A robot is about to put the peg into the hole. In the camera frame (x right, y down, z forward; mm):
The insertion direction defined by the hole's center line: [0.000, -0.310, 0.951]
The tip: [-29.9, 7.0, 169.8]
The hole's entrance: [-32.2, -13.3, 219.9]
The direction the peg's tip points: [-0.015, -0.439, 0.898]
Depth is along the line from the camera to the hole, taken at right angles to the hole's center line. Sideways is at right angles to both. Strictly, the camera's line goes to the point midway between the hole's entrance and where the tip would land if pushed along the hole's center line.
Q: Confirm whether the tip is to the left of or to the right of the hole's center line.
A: right
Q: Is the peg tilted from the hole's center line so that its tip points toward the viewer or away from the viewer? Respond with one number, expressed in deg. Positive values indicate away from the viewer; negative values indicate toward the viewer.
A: -7
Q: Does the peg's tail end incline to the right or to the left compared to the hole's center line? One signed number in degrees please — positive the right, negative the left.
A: 5
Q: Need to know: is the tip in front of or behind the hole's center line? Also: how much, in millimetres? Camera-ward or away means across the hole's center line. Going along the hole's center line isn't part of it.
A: 2.3 mm behind
